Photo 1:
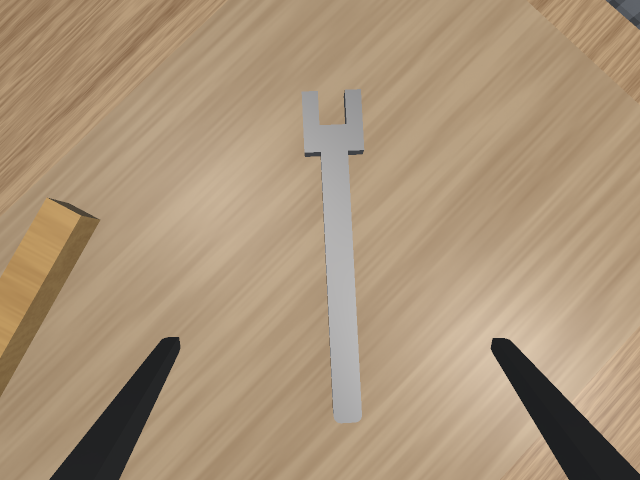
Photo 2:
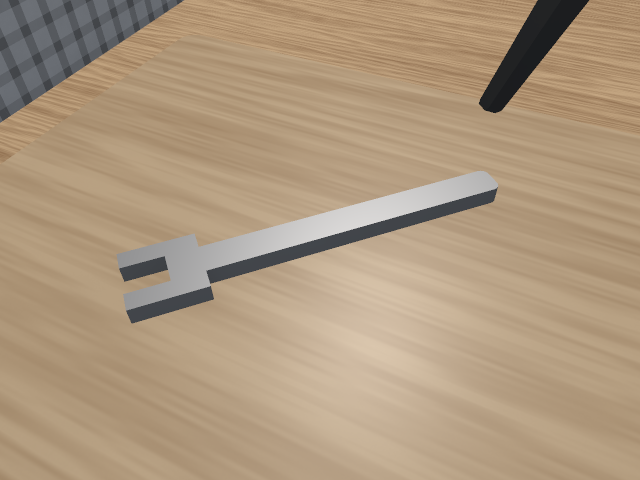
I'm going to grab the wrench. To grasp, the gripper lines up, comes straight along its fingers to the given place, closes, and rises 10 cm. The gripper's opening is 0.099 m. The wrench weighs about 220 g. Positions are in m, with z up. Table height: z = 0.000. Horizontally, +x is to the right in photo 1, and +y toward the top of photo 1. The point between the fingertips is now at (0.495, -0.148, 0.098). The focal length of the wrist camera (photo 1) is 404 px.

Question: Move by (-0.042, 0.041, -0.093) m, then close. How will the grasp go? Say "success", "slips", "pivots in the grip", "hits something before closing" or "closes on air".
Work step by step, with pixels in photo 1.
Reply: Open fingertips: (161, 234) and (340, 235)
Their height above the table: 0.005 m
Way in: a finger hits the wrench at (340, 242).
Answer: hits something before closing

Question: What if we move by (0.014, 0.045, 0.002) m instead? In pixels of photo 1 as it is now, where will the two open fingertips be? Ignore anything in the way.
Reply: (226, 200) and (535, 202)

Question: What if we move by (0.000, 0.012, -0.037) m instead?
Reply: (210, 296) and (451, 297)

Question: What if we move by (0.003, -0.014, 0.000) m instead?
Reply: (187, 388) and (501, 388)
